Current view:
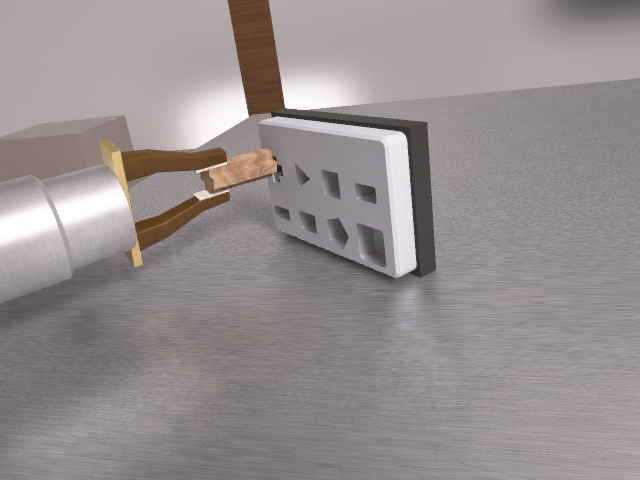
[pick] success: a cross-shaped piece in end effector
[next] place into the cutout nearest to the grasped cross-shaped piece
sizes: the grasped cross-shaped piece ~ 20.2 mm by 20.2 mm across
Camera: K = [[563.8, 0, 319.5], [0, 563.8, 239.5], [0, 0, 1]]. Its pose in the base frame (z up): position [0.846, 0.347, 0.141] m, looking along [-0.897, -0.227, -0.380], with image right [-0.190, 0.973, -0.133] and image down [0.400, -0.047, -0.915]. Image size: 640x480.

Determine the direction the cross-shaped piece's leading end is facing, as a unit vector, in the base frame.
[-0.75, 0.66, -0.03]
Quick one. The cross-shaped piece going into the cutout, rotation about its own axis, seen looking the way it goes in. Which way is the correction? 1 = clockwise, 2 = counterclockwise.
2
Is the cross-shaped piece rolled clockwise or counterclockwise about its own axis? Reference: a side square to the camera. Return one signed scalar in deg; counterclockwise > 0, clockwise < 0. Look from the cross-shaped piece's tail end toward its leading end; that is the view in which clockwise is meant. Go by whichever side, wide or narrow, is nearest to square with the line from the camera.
-29
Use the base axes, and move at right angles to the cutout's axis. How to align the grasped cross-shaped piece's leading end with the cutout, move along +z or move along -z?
-z
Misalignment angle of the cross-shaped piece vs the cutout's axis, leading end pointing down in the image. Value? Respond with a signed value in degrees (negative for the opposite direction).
1
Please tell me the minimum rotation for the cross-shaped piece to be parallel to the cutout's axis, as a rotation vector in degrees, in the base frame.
[1, 1, -1]
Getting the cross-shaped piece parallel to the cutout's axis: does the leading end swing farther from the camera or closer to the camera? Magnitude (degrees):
1 deg closer
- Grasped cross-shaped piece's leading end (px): (269, 162)
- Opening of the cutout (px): (274, 169)
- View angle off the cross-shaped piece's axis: 60 deg
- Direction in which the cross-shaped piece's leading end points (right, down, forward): [0.79, -0.30, 0.54]
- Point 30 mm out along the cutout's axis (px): (241, 180)
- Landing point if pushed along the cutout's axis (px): (272, 161)
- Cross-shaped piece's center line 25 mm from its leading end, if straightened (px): (241, 170)
